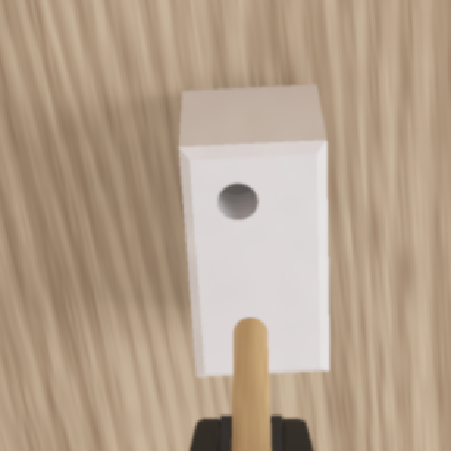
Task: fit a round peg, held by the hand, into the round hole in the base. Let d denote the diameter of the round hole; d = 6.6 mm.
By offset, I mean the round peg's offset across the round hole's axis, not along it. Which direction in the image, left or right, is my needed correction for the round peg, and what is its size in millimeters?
Left, 1.2 mm
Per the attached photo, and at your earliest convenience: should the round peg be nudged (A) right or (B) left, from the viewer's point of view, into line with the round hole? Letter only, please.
B
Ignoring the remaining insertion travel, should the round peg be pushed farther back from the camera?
No.
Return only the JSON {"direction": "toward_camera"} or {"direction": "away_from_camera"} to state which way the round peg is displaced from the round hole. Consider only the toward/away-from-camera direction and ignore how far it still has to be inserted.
{"direction": "away_from_camera"}
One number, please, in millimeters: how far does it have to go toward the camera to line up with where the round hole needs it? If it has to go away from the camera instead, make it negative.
+1.1 mm
